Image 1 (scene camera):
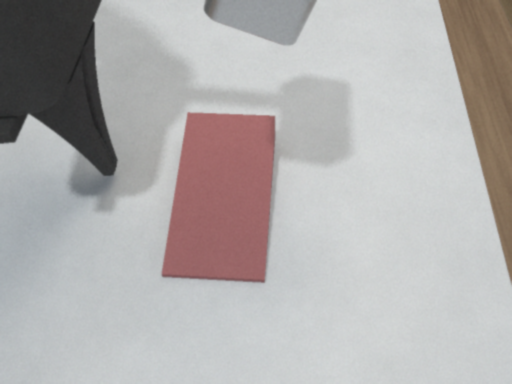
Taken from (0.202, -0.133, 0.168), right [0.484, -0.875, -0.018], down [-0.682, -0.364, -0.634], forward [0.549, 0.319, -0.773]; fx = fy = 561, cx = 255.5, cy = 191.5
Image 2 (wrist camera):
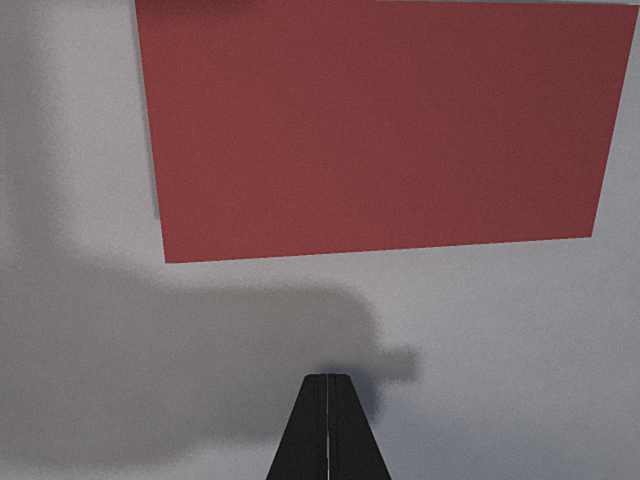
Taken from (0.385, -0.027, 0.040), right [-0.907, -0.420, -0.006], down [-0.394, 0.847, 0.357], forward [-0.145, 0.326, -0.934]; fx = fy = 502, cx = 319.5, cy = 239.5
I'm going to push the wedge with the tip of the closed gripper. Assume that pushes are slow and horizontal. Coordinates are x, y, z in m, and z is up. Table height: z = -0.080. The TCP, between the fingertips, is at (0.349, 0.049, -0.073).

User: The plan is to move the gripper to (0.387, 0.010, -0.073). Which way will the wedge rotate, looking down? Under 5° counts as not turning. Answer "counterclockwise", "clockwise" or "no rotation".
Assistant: clockwise
